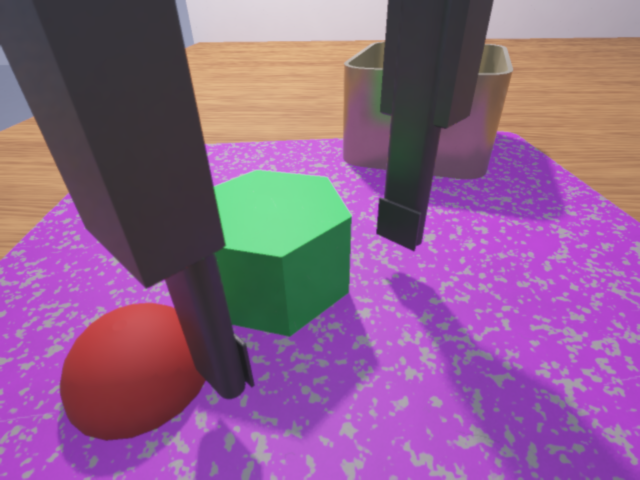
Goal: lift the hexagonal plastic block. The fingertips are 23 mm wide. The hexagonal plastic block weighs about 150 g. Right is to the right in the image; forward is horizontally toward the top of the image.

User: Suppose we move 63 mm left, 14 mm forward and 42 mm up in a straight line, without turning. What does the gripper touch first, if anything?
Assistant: The hexagonal plastic block
